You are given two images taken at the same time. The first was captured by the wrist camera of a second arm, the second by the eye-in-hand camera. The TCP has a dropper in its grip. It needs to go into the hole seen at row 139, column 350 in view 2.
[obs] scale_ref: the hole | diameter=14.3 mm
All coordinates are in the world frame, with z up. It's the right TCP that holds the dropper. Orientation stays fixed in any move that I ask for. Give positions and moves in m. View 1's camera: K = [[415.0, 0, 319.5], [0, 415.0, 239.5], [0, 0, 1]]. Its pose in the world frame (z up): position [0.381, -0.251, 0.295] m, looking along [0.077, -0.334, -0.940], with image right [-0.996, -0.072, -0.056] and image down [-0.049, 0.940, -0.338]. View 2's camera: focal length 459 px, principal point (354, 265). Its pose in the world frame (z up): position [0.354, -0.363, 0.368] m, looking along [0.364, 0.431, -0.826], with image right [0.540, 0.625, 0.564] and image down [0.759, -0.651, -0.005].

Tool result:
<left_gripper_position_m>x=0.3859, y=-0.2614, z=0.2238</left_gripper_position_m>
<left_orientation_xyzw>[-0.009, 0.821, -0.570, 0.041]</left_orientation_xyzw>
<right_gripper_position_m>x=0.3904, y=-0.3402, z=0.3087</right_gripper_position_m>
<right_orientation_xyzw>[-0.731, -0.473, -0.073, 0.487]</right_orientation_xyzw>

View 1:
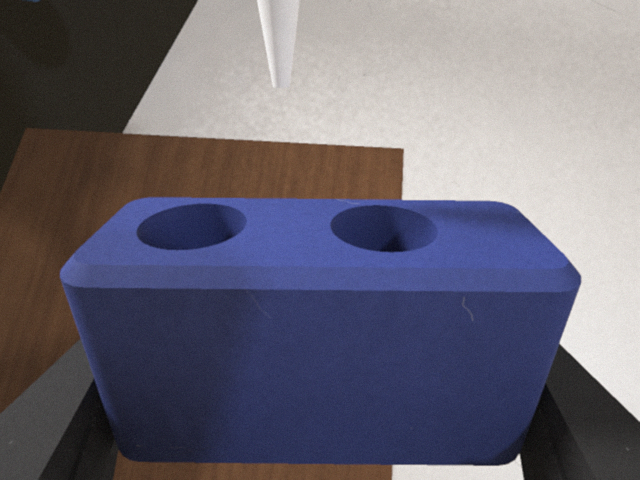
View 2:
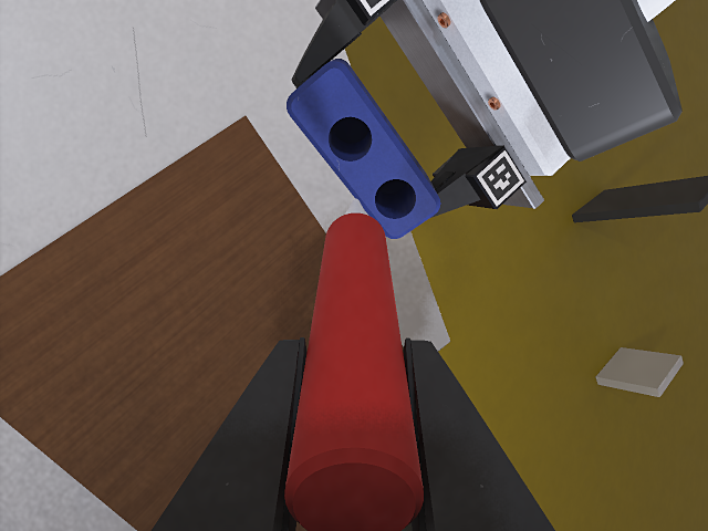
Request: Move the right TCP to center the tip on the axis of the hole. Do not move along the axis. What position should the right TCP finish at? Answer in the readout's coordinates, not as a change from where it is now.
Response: x=0.3759, y=-0.3350, z=0.3134
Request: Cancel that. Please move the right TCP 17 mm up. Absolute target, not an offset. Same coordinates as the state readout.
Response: x=0.3904, y=-0.3402, z=0.3257
